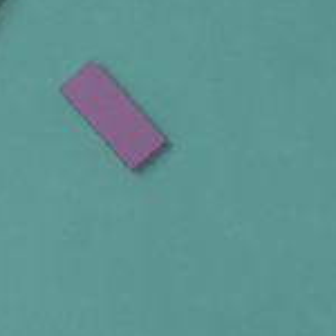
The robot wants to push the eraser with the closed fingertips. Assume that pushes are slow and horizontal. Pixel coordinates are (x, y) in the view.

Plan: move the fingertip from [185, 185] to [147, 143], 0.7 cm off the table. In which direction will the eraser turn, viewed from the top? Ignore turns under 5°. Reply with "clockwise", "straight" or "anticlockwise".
straight
